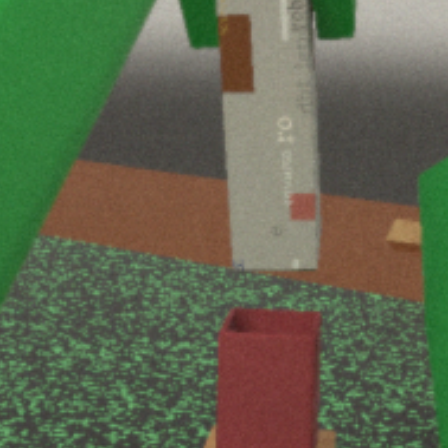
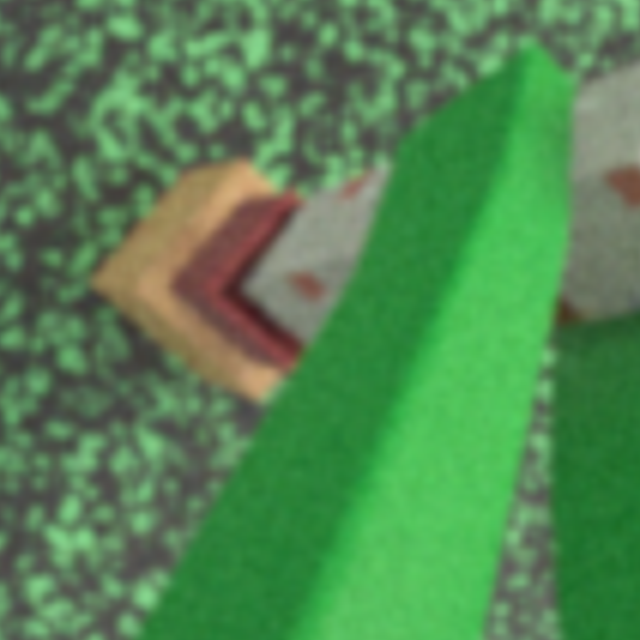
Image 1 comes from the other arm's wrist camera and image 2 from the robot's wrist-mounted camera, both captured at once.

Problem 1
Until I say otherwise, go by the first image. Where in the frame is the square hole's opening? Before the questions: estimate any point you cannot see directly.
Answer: (271, 321)

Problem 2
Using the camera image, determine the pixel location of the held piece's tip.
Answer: (278, 253)

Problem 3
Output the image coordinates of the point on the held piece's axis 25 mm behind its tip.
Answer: (272, 134)

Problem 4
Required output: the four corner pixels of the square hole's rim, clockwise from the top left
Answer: (235, 309), (315, 312), (310, 335), (225, 331)

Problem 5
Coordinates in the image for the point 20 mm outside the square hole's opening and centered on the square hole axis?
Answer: (274, 219)

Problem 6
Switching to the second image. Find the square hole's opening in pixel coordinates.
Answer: (297, 285)

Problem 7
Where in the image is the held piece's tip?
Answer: (321, 282)

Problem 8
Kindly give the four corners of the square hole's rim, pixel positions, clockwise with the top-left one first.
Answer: (292, 199), (378, 279), (303, 370), (214, 291)

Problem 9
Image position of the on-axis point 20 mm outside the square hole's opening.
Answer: (342, 289)

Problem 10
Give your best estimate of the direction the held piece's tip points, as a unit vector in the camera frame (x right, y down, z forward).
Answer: [-0.61, 0.17, 0.78]

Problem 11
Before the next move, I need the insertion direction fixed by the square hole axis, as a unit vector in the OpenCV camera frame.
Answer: [-0.43, 0.00, 0.90]

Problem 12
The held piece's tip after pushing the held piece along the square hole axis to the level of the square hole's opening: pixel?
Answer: (293, 280)

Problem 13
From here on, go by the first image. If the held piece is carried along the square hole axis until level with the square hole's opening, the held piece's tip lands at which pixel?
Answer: (276, 322)

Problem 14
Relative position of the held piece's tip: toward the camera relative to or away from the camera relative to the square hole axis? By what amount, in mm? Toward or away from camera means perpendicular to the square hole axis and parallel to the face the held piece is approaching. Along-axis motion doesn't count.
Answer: Toward, 0.2 mm

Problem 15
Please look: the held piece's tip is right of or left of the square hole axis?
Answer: Right

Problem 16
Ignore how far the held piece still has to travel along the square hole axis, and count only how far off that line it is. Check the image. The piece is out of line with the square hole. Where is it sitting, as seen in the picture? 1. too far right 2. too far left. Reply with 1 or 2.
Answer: 1

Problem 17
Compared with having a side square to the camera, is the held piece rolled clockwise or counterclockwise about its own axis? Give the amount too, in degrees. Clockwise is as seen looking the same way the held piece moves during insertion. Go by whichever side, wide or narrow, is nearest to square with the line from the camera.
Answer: Clockwise, 5.8 degrees

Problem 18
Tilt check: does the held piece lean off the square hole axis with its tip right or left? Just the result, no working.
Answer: Right

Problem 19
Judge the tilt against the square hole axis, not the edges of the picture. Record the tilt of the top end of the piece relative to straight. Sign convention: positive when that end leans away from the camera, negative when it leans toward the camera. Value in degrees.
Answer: -14.9°

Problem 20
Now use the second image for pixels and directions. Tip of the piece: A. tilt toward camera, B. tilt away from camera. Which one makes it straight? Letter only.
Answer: B

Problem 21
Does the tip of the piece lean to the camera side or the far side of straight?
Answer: It leans to the camera side, by 11.2°.
